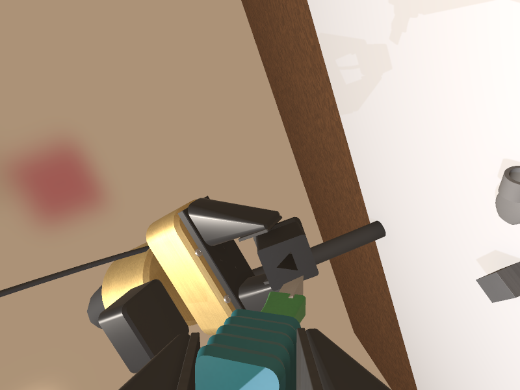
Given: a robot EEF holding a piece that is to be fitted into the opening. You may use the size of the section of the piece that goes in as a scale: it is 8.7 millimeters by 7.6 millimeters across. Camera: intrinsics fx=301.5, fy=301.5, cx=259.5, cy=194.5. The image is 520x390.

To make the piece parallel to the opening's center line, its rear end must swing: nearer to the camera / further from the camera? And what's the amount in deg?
16° further
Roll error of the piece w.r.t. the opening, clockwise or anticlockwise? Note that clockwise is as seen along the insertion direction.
Clockwise
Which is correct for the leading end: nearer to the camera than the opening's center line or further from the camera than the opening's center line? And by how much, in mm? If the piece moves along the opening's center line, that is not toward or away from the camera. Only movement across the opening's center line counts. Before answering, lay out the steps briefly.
Leading end at [297, 284], opening at [288, 263]
Gap along the axis ≈ 29.7 mm
Pushed straight in, it lands at [286, 252]
Its miss has a component of 10.7 px nearer to the camera
Scale that way ≈ 1.91 px/mm
Offset = 10.7 / 1.91 = 5.6 mm
Answer: 5.6 mm nearer
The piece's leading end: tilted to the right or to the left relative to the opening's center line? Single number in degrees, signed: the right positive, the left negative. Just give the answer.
16
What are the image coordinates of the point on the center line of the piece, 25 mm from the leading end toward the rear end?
[283, 311]
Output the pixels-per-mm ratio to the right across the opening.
2.1
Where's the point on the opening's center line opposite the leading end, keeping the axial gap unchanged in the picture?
[299, 297]
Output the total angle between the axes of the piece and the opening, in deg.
22
